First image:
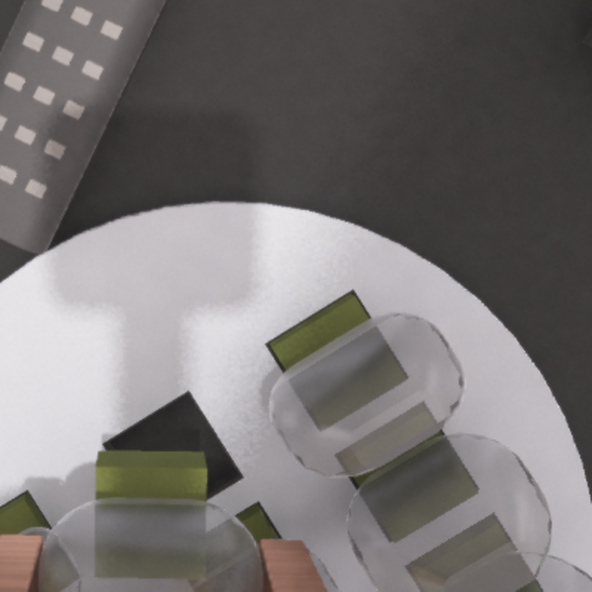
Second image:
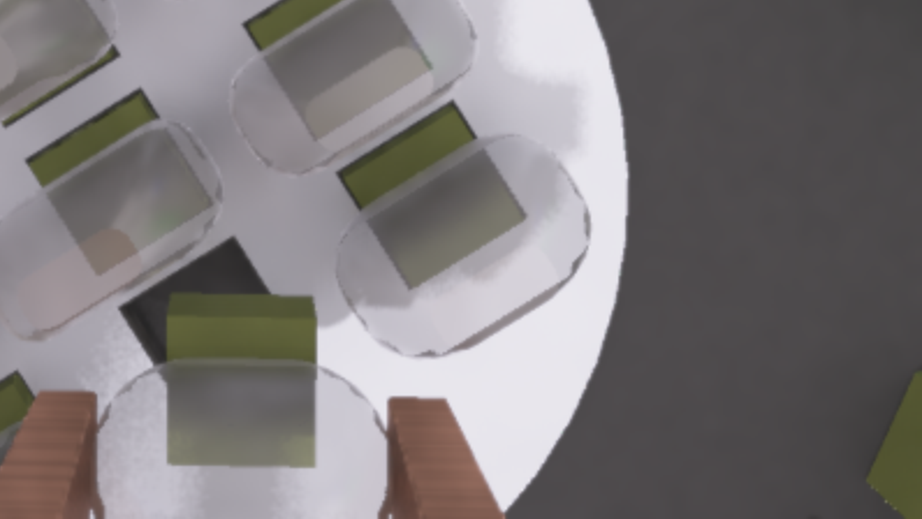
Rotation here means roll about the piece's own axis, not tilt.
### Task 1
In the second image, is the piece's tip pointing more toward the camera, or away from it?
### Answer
away

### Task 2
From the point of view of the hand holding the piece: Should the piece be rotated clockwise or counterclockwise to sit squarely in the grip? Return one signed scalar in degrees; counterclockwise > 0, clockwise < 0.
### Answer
0.0
